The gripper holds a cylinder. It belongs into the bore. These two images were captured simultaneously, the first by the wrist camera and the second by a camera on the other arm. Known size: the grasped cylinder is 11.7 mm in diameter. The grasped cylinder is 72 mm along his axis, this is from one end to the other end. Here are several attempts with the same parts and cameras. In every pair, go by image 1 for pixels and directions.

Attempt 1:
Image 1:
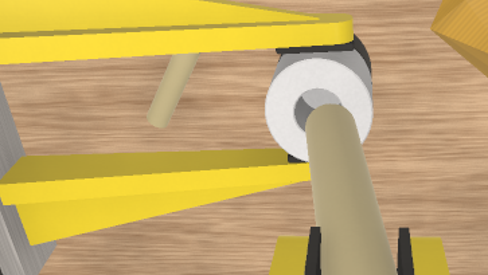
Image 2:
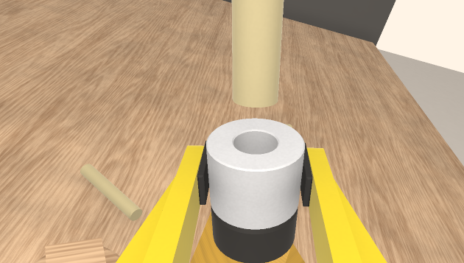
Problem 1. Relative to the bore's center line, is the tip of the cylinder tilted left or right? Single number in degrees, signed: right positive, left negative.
-6.3
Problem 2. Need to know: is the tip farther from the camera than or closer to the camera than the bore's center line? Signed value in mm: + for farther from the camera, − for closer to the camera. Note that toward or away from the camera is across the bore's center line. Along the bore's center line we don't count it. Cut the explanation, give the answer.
-0.9
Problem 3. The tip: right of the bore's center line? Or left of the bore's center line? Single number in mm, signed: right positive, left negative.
3.2
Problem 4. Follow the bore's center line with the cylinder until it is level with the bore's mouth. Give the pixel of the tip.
[332, 112]

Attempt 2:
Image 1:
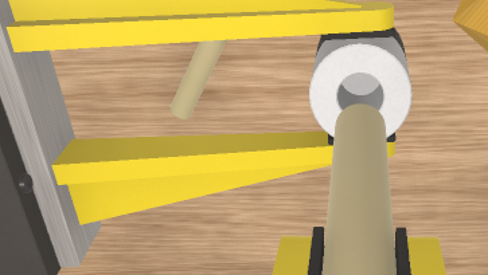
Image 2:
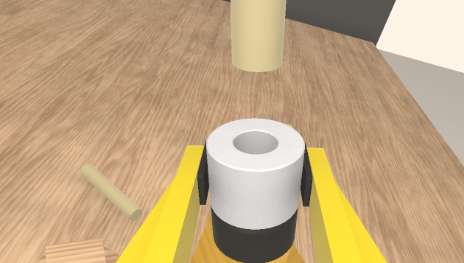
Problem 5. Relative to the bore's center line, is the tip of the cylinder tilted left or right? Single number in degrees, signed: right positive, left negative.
0.0
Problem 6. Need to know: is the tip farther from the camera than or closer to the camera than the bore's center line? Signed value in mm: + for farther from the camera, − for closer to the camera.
0.0
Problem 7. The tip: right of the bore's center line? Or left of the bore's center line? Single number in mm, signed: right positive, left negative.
0.0
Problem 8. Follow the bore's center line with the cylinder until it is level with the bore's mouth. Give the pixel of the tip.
[360, 97]
